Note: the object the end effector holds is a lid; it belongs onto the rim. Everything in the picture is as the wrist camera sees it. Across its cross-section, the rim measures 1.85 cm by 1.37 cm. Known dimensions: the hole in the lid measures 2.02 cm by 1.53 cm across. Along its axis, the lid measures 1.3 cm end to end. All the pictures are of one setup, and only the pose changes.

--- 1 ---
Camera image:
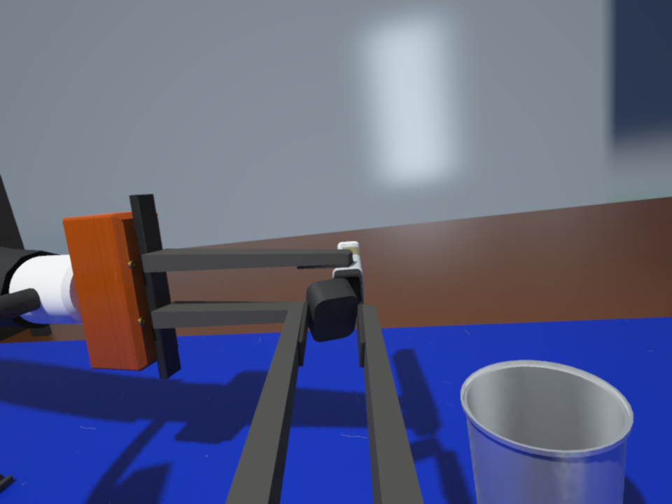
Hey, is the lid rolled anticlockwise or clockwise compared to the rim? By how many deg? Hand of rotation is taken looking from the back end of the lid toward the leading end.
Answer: Clockwise, 6°
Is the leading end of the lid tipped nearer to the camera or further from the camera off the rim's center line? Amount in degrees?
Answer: Nearer, 24°
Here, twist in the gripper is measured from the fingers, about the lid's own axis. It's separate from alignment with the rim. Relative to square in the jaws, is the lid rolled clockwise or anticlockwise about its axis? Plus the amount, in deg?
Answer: Clockwise, 4°
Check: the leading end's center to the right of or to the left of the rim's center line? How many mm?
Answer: Left, 9.9 mm
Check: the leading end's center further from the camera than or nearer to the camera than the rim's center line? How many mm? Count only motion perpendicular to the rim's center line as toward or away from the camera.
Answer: Further, 2.0 mm

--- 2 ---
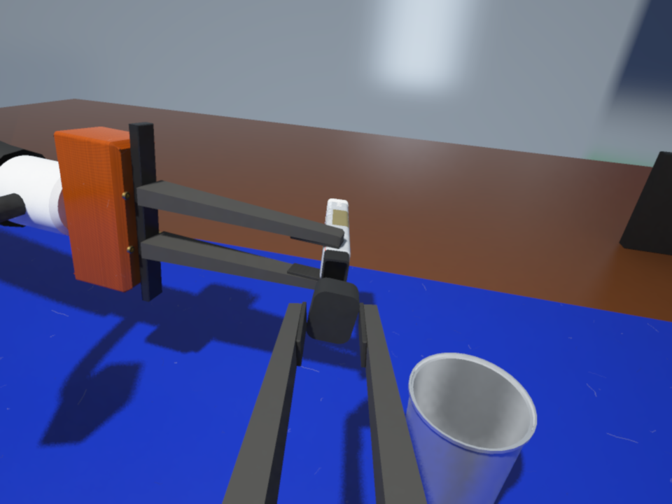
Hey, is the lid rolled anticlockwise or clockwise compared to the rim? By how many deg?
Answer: Clockwise, 6°
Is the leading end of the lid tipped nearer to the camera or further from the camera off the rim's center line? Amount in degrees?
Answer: 0°
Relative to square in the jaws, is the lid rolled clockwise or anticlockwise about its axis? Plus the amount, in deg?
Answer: Clockwise, 13°
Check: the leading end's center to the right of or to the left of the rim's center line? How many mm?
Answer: Left, 0.2 mm
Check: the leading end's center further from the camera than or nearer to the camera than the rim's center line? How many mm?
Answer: 0.0 mm

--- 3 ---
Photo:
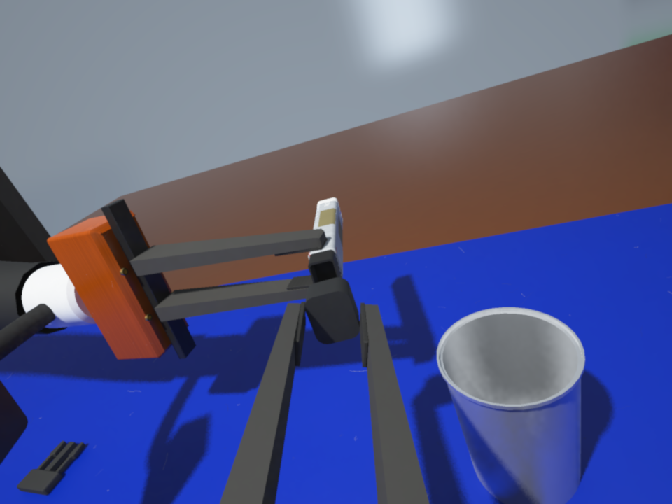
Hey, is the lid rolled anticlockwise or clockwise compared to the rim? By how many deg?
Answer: Anticlockwise, 2°
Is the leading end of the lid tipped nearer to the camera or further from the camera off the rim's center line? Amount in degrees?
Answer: 0°
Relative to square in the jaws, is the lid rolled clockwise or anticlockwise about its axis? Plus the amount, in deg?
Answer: Anticlockwise, 18°
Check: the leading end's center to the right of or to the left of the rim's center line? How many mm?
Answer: Right, 4.7 mm
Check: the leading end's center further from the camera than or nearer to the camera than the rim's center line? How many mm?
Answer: Further, 1.6 mm

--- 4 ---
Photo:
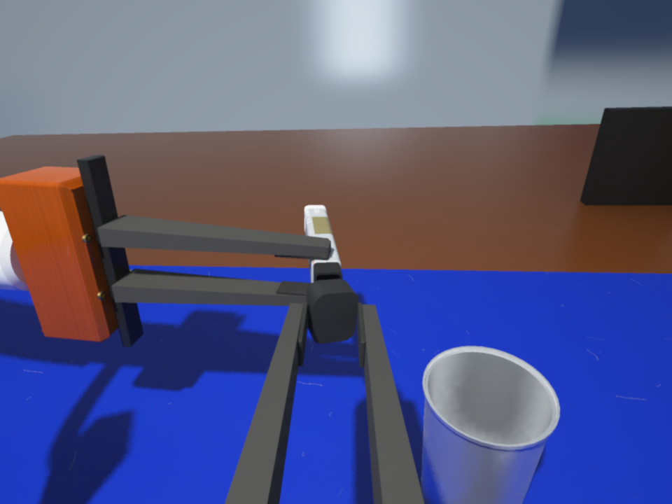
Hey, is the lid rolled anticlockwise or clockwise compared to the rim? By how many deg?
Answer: Clockwise, 5°
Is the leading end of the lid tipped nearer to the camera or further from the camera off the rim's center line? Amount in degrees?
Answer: Nearer, 2°
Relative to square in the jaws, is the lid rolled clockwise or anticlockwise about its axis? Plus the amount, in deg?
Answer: Clockwise, 5°
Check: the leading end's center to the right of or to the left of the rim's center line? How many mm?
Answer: Left, 2.1 mm
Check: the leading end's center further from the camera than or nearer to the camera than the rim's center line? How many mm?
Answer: Nearer, 0.8 mm

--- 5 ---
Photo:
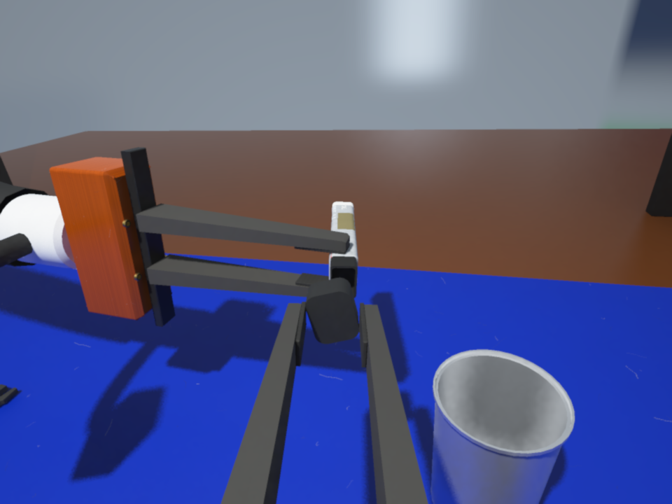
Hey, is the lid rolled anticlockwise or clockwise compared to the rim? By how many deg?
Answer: Anticlockwise, 15°
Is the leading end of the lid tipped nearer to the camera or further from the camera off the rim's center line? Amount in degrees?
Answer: 0°
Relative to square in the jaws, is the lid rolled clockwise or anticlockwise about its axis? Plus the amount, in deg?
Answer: Anticlockwise, 15°
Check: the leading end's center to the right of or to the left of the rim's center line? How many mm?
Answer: Left, 4.8 mm
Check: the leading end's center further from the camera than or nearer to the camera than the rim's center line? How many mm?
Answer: Further, 0.5 mm

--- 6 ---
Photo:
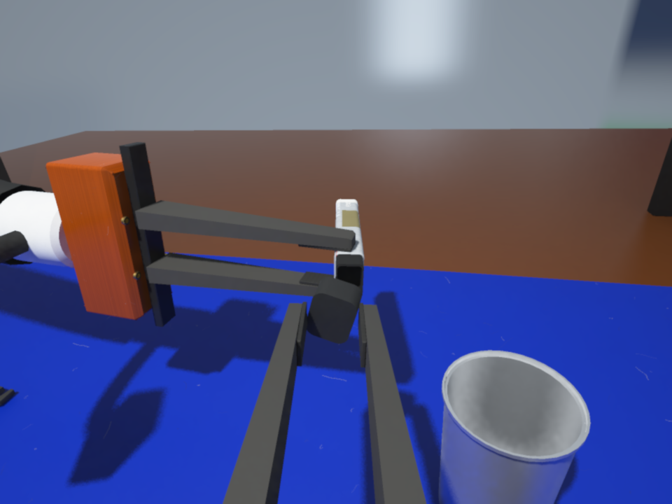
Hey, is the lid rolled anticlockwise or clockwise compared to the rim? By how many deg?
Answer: Clockwise, 14°
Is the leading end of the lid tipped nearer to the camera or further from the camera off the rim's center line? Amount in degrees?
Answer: Nearer, 6°
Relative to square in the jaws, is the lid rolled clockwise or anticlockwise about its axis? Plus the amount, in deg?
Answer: Clockwise, 13°
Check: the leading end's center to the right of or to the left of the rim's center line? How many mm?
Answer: Left, 5.9 mm
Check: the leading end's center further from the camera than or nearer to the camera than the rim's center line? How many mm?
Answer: Further, 3.0 mm

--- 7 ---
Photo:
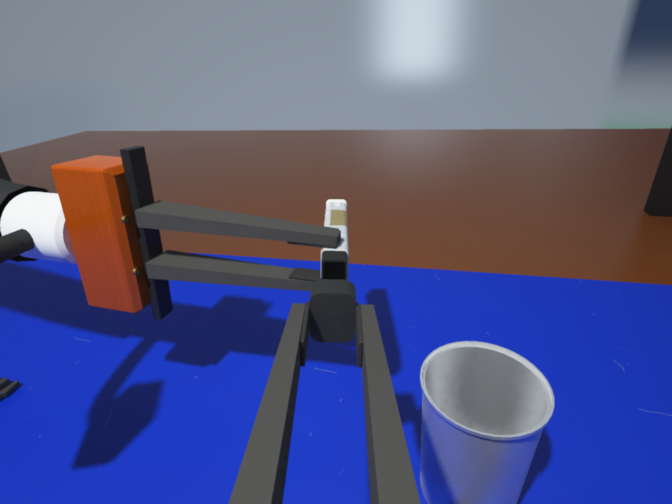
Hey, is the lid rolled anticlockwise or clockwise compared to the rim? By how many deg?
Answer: 0°
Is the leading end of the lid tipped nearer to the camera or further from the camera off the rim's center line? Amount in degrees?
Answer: 0°
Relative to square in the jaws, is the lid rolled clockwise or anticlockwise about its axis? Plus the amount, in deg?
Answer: 0°
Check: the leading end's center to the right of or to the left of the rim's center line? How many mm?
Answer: 0.0 mm
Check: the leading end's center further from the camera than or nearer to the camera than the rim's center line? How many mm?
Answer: 0.0 mm

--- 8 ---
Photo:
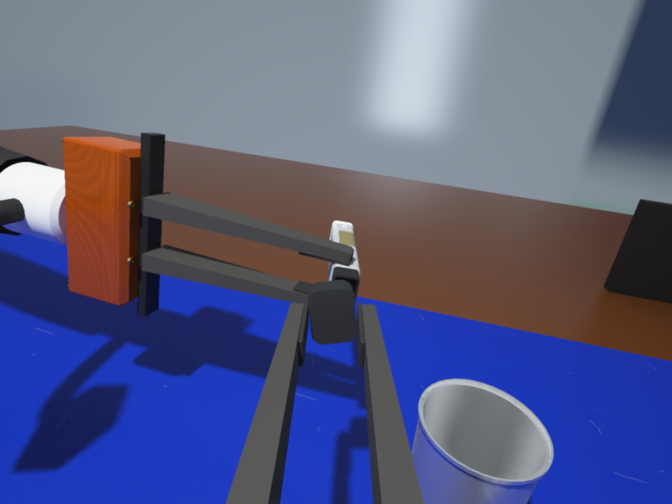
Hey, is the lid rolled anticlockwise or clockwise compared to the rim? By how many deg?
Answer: Anticlockwise, 16°
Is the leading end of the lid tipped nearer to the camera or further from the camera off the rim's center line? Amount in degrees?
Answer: Further, 5°
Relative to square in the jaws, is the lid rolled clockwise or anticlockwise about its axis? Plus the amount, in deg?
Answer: Anticlockwise, 7°
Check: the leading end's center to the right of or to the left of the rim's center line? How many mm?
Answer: Left, 5.9 mm
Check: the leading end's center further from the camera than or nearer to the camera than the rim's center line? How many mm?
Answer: Nearer, 2.3 mm
